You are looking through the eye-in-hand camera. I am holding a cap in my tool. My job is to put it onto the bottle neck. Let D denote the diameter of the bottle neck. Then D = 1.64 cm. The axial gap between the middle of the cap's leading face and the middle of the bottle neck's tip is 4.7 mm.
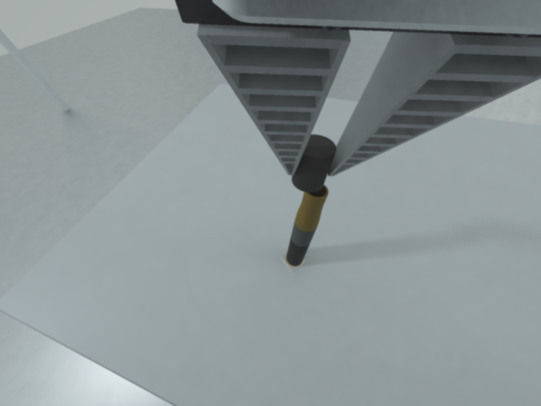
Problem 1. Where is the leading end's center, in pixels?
[307, 180]
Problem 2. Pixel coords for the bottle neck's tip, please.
[316, 189]
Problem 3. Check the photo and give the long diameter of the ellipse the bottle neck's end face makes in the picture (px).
24 px
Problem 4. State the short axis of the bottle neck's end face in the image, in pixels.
17 px
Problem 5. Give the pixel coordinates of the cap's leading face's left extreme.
[292, 176]
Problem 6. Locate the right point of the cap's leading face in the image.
[323, 184]
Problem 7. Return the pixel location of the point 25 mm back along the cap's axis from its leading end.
[315, 150]
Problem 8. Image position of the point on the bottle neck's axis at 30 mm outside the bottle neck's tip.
[328, 154]
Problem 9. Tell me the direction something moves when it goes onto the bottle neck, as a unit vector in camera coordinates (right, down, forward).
[-0.03, 0.61, 0.79]
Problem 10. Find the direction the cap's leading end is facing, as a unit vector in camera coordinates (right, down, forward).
[-0.03, 0.61, 0.79]
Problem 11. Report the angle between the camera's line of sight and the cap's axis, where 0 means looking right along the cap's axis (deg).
46 deg
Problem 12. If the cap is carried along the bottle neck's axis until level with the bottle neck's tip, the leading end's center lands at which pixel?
[306, 185]
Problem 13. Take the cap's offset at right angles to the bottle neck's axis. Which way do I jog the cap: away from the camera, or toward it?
toward
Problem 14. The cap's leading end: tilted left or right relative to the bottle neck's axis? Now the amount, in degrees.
0 deg
